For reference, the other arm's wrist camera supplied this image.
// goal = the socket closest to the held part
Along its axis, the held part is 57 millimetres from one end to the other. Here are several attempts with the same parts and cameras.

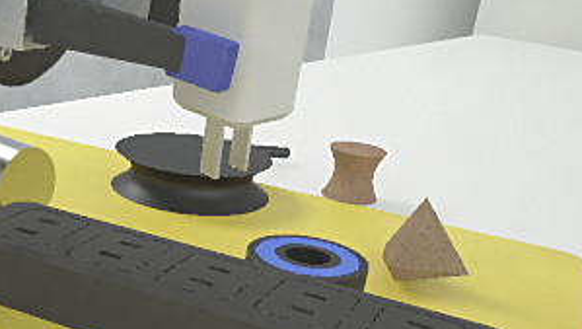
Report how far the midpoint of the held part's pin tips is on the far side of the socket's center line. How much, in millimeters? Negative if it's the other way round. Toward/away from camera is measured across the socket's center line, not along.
2.4
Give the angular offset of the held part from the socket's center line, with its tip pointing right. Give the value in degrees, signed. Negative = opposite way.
-1
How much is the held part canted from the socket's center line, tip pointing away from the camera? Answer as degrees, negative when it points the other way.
5
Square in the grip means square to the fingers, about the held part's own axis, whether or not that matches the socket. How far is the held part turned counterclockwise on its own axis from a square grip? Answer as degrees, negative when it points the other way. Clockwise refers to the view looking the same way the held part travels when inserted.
-18
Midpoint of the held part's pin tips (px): (223, 171)
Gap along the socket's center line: 32.2 mm

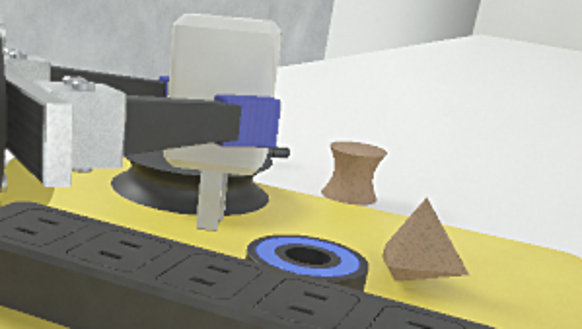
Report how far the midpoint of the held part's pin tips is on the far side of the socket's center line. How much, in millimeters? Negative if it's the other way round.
-5.3
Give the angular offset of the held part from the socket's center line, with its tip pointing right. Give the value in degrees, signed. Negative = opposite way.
1
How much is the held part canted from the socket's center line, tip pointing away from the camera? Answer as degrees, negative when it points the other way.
-5
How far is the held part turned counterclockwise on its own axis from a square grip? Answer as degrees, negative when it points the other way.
-32
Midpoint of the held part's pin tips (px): (209, 224)
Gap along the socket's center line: 17.9 mm

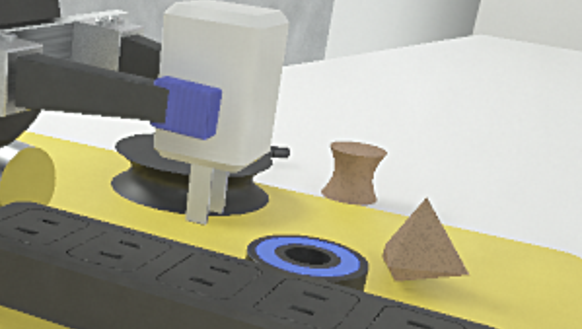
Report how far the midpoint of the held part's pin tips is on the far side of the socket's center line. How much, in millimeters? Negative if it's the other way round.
-8.3
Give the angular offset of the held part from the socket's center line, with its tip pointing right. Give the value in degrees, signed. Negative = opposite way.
0
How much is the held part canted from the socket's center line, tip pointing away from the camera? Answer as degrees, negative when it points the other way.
0
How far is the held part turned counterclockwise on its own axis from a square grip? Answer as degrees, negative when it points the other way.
0
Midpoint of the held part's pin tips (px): (204, 217)
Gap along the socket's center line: 21.1 mm

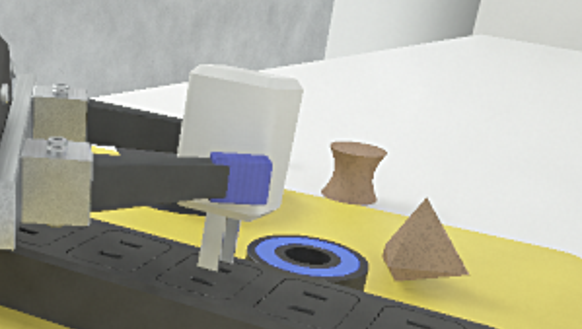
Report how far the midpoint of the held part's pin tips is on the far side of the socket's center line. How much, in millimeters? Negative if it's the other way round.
-2.8
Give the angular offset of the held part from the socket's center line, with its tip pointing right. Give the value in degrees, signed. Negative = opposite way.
-3
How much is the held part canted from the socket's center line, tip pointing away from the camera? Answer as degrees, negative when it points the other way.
-6
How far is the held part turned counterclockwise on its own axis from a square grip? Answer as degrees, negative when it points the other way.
-32
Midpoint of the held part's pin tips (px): (215, 265)
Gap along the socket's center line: 4.4 mm

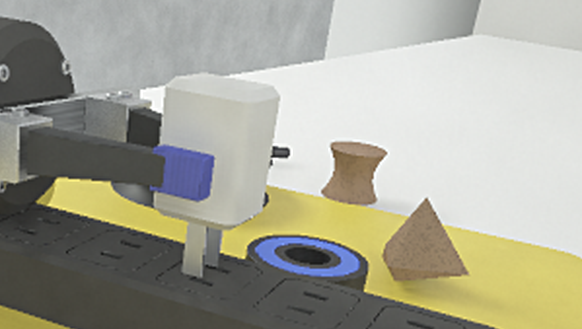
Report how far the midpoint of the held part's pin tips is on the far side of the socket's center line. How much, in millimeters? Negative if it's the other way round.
1.4
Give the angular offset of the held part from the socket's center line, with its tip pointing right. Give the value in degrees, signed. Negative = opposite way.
-1
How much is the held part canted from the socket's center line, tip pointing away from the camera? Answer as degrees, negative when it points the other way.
-3
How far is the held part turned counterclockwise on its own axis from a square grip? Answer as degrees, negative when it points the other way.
1
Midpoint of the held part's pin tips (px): (200, 270)
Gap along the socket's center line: 0.5 mm

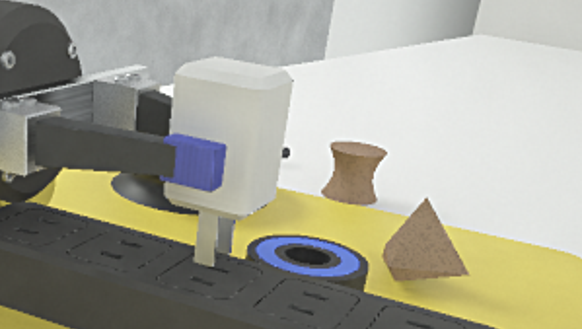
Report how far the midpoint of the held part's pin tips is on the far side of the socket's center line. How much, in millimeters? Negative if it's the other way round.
0.0
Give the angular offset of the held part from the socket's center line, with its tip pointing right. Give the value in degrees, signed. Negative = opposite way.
0
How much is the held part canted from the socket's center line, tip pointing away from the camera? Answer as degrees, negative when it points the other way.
0
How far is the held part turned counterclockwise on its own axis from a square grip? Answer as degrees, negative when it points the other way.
0
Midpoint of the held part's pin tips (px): (212, 258)
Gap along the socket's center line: 5.4 mm
